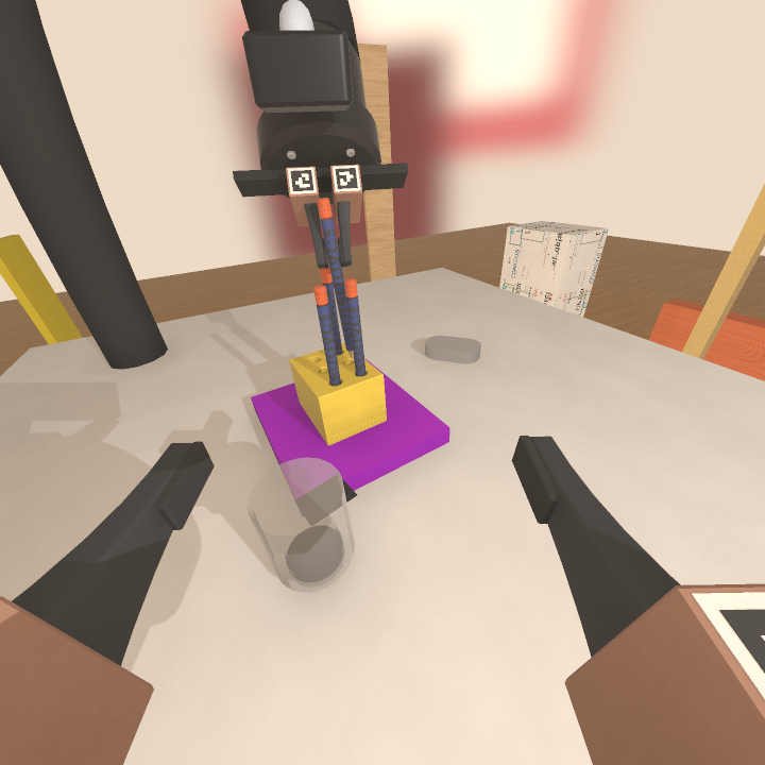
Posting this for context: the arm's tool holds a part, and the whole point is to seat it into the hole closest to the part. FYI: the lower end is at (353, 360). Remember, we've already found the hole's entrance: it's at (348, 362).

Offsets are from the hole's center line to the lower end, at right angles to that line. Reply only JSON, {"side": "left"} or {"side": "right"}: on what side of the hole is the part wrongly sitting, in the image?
{"side": "right"}

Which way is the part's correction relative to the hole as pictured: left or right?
Left

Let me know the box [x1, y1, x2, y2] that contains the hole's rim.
[342, 358, 355, 365]

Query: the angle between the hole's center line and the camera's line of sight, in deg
61.2°

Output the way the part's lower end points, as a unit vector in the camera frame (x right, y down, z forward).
[0.12, 0.83, 0.55]

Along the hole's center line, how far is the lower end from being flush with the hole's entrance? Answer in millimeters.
2.1 mm

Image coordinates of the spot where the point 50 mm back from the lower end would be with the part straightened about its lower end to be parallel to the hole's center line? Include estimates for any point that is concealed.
(345, 296)
